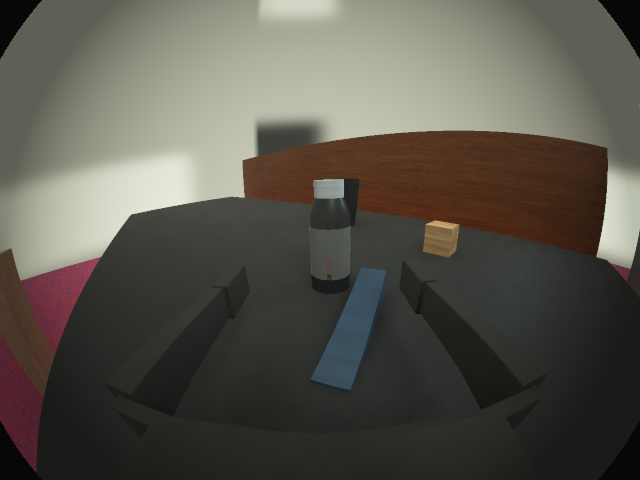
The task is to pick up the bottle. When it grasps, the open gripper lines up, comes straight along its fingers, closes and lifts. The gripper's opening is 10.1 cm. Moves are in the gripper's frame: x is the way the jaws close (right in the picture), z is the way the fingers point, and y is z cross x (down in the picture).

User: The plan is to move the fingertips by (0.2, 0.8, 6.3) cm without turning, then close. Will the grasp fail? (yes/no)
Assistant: yes

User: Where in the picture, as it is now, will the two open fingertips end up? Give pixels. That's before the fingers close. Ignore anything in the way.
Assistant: (270, 257) and (379, 254)

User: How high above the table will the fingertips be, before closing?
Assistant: 3.9 cm

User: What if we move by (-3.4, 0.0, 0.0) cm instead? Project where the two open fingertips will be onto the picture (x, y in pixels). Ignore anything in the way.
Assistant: (204, 277) and (350, 277)

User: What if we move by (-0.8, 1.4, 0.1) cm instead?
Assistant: (239, 296) and (386, 293)
